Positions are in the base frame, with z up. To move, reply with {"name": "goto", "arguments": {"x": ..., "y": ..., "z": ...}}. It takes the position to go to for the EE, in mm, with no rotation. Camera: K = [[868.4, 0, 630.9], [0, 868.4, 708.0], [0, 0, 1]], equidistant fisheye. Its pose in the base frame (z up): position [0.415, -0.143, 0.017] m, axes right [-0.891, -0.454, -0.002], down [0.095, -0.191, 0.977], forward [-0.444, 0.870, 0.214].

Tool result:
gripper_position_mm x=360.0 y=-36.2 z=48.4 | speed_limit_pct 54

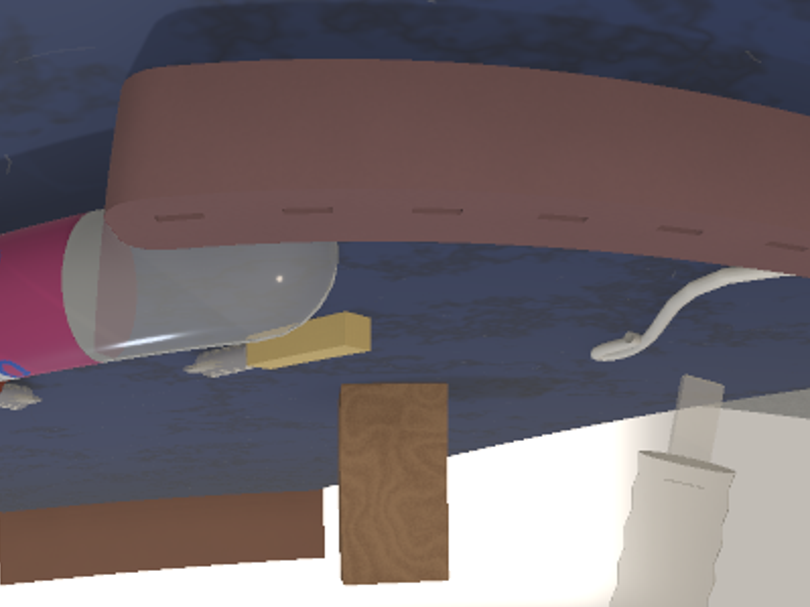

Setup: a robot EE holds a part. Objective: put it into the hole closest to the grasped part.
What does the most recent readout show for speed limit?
54%
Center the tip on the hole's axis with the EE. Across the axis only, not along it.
{"name": "goto", "arguments": {"x": 360.6, "y": -31.3, "z": 48.4}}
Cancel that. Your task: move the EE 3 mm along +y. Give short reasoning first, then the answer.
Now at x=360.0 y=-36.2 z=48.4
Move by x=0.0 y=3.0 z=0.0
x: 360.0 + 0.0 = 360.0
y: -36.2 + 3.0 = -33.2
z: 48.4 + 0.0 = 48.4
Answer: {"name": "goto", "arguments": {"x": 360.0, "y": -33.2, "z": 48.4}}
